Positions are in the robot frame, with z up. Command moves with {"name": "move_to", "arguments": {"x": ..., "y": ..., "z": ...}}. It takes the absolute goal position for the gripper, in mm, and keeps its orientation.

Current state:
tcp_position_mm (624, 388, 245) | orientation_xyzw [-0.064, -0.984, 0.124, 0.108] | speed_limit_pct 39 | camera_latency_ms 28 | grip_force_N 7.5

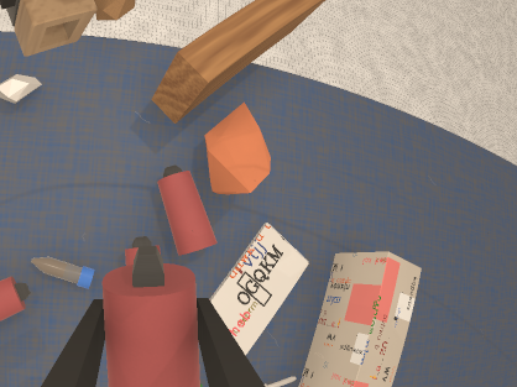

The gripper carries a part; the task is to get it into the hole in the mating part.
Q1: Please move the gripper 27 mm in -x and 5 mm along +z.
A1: {"name": "move_to", "arguments": {"x": 597, "y": 388, "z": 250}}
